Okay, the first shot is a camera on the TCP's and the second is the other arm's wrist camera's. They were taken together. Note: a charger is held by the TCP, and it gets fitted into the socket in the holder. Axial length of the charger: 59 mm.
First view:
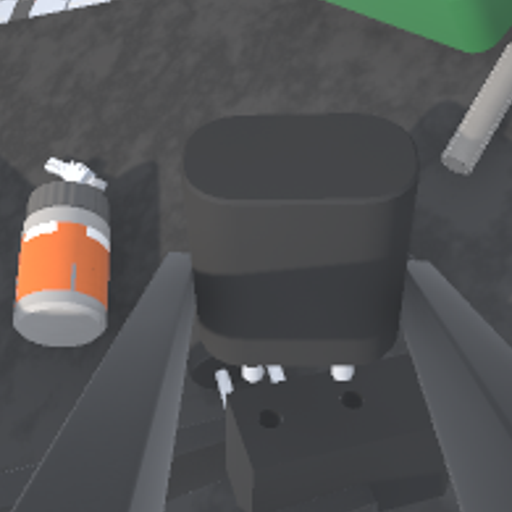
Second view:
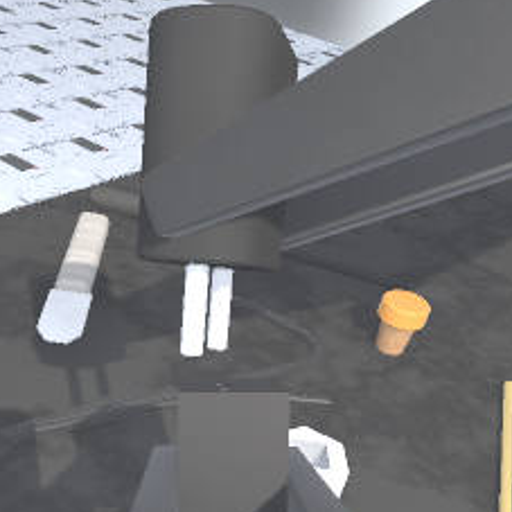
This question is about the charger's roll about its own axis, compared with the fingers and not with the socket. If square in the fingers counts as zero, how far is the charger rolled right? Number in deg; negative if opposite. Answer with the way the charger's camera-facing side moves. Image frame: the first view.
0
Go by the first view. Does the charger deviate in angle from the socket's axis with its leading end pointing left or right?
Right
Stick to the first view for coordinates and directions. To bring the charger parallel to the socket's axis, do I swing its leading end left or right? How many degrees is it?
2 deg left
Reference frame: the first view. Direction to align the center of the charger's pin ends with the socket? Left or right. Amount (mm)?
3.6 mm right
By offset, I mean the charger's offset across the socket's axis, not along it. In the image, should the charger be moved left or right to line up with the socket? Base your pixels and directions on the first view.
Right
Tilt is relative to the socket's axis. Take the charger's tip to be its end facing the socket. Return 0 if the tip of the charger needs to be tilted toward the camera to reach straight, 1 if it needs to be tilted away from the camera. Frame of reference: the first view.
0
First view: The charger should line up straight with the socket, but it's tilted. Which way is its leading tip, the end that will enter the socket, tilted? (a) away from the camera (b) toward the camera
a
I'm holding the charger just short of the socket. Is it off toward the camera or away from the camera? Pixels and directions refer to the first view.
It's off away from the camera.
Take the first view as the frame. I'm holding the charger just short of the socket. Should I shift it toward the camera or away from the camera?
I should shift it toward the camera.
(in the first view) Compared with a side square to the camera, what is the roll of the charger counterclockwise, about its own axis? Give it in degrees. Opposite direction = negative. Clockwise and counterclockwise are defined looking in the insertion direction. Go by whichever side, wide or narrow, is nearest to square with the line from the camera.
2
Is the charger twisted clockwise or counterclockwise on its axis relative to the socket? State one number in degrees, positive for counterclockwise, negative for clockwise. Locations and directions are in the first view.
-18
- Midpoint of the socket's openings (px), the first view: (311, 408)
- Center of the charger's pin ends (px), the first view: (297, 374)
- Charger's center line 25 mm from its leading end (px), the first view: (298, 295)
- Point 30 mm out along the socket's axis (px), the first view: (320, 307)
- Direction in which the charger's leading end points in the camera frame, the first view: [0.03, 0.72, 0.70]
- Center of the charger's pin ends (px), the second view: (204, 352)
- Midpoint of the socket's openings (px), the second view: (223, 386)
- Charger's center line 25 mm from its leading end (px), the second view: (214, 228)
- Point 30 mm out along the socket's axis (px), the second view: (225, 241)
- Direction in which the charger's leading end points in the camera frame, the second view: [-0.07, 0.98, 0.21]
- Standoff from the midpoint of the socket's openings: 7.3 mm
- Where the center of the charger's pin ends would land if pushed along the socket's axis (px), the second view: (204, 387)
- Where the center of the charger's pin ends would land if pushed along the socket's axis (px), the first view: (296, 397)
